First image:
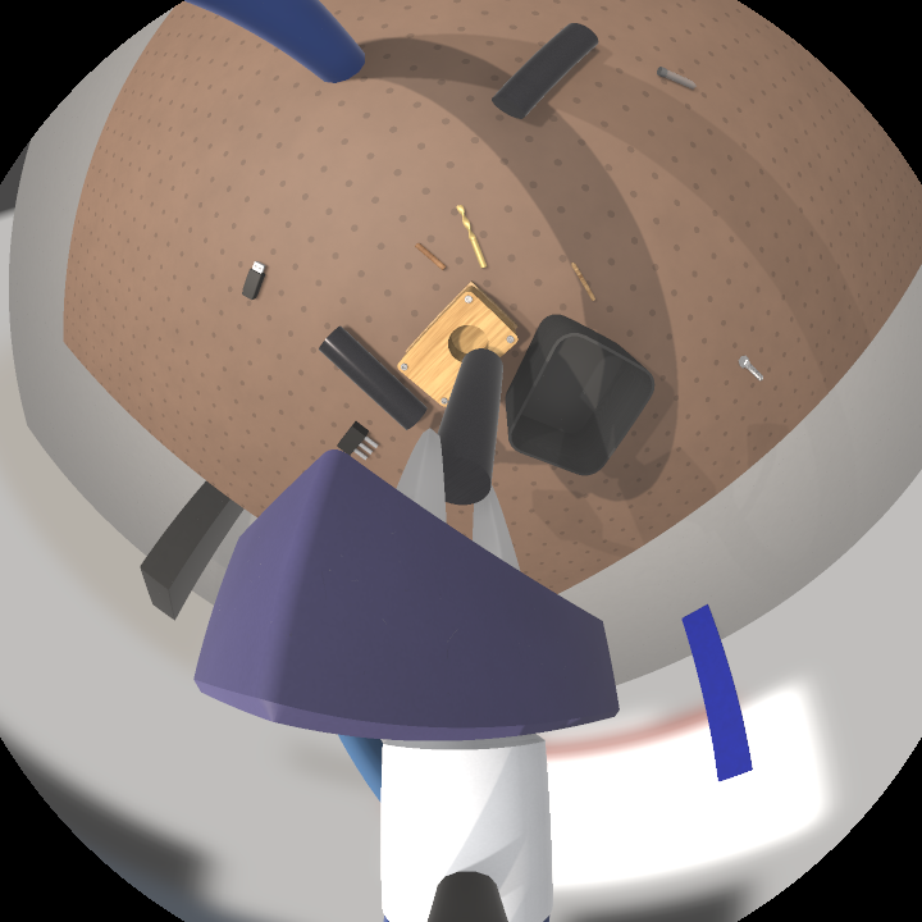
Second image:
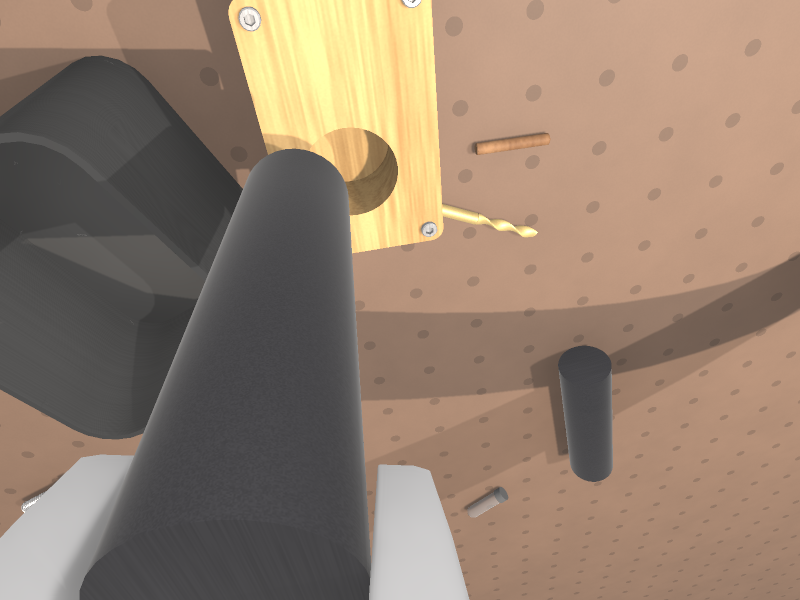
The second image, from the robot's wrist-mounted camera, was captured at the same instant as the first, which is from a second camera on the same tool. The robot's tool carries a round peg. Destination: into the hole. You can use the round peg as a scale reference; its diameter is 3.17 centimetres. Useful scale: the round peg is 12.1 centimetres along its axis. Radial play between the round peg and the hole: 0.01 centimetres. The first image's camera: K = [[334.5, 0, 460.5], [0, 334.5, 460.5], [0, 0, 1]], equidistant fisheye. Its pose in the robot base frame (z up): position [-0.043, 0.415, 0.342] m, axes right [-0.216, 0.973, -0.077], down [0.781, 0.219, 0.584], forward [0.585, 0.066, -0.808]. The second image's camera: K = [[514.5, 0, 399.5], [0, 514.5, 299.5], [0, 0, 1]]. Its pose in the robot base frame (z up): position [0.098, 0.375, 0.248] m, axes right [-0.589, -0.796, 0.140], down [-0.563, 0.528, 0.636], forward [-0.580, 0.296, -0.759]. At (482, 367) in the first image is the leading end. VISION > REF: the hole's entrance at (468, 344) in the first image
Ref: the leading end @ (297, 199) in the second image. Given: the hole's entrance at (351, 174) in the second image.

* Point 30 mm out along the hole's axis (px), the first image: (465, 356)
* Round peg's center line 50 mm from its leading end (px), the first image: (474, 401)
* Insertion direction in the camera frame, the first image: [0.08, -0.58, 0.81]
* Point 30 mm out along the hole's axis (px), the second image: (358, 220)
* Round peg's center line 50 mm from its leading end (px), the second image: (284, 282)
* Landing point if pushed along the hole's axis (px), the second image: (297, 176)
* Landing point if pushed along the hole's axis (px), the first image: (482, 361)
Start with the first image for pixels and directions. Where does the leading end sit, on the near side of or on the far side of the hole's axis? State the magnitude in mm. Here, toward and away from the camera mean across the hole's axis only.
Far side, 12.2 mm
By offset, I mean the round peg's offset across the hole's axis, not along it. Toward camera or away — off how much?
12.2 mm away from the camera.
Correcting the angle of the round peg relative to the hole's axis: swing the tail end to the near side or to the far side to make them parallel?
Near side
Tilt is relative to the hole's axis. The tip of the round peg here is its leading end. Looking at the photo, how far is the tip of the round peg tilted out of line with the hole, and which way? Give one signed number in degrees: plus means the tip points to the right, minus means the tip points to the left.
3°
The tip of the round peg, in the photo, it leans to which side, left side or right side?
right
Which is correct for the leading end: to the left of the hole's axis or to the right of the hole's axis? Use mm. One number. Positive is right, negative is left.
+12.8
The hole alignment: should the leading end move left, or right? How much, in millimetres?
Left, 12.8 mm
